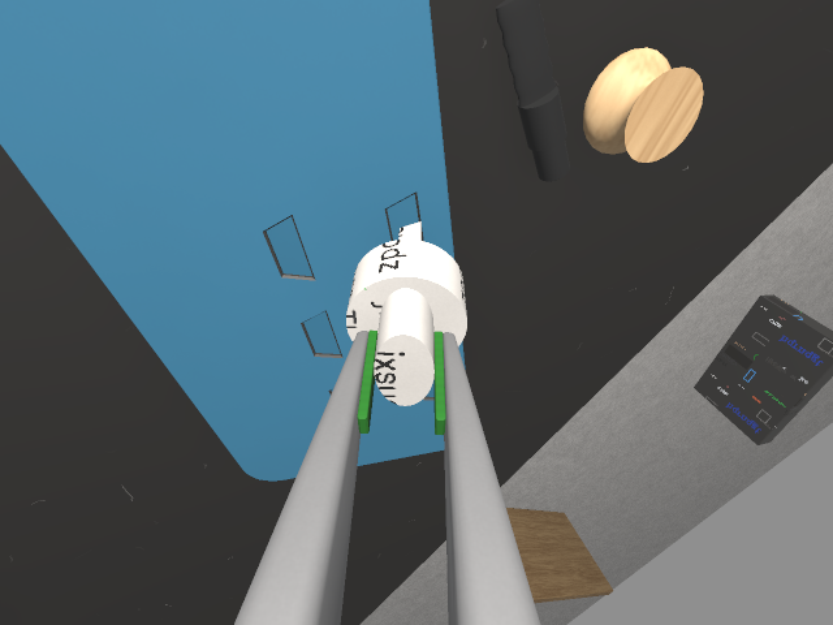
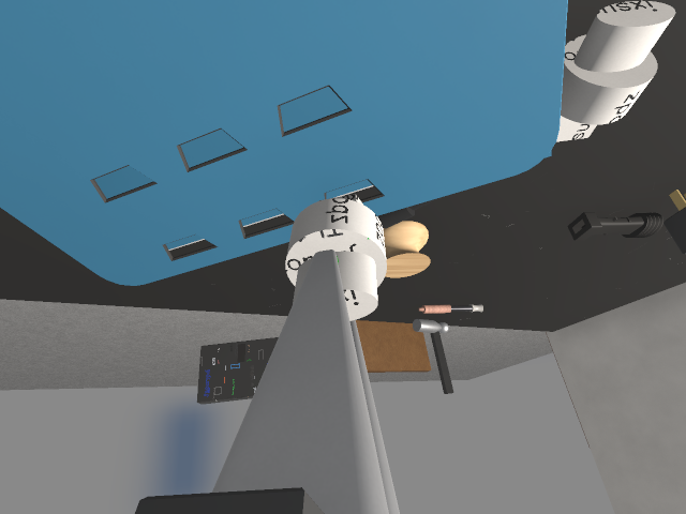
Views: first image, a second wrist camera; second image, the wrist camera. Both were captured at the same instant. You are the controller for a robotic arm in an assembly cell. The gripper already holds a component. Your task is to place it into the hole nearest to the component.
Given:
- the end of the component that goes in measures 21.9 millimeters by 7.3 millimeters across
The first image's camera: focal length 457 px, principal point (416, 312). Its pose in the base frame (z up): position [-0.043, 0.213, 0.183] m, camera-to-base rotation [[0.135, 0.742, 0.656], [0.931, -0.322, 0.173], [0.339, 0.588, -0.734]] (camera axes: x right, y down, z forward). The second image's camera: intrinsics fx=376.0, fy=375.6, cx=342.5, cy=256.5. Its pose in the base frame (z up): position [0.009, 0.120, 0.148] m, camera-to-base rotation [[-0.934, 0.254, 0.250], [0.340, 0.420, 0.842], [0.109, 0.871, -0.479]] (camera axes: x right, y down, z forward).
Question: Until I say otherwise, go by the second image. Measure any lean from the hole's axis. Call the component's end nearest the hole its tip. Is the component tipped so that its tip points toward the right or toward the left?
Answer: Its tip points toward the right.

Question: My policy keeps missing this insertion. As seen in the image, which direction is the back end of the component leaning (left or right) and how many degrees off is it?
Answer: Left, 2 degrees

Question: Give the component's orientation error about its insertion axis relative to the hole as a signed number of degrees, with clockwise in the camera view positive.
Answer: 8°

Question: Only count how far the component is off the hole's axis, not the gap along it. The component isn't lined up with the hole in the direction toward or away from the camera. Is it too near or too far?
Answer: Too far

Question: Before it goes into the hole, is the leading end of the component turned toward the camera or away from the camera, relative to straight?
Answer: away

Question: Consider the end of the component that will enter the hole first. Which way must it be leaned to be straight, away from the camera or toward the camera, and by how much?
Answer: Toward the camera, 8°
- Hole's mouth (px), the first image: (405, 230)
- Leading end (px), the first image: (410, 247)
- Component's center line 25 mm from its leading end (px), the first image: (408, 291)
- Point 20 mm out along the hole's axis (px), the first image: (412, 263)
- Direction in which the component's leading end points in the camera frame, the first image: [0.02, -0.66, 0.75]
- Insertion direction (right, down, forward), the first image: [-0.12, -0.64, 0.75]
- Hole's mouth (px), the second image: (350, 195)
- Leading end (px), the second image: (339, 204)
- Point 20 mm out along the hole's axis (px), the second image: (352, 228)
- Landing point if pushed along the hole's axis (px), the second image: (338, 200)
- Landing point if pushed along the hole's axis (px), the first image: (409, 243)
